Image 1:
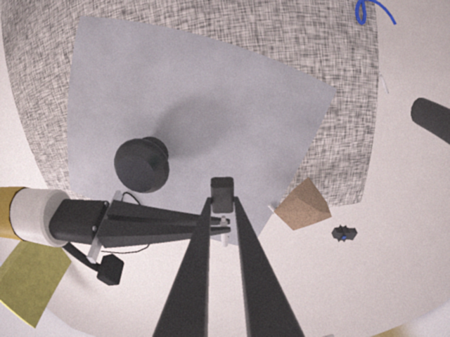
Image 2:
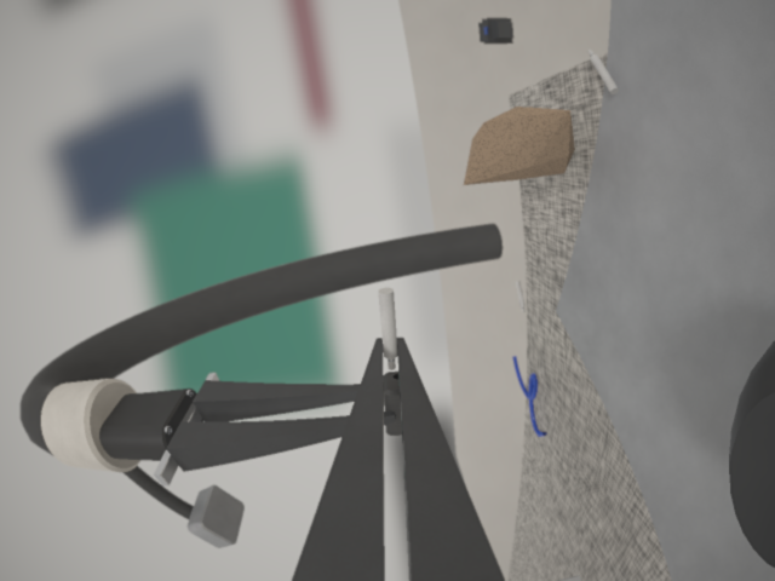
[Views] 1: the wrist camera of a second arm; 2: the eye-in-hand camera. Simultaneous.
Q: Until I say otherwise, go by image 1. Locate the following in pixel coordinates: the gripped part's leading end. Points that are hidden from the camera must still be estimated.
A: (223, 216)
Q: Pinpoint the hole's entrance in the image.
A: (226, 208)
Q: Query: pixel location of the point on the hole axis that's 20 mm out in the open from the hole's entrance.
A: (226, 223)
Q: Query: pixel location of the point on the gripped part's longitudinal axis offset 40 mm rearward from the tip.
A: (224, 243)
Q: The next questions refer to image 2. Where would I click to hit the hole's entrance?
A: (397, 376)
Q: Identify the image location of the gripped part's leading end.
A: (391, 367)
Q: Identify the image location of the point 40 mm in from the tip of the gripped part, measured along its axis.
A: (386, 293)
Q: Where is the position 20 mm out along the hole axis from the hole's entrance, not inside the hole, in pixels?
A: (396, 343)
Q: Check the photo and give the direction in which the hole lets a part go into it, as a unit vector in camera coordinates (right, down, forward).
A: [0.04, 0.91, 0.42]
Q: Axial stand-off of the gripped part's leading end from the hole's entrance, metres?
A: 0.0076 m
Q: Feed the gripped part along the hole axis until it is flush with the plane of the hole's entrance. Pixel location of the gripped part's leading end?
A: (392, 380)
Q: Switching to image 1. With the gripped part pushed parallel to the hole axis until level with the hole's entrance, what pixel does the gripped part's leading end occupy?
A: (223, 211)
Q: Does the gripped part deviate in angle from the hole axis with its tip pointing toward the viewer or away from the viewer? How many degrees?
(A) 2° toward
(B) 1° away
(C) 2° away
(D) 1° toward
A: C
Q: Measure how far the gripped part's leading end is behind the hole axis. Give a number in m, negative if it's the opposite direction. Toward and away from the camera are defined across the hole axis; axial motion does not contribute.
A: -0.0028
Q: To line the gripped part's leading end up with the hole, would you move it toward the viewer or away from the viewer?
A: Away
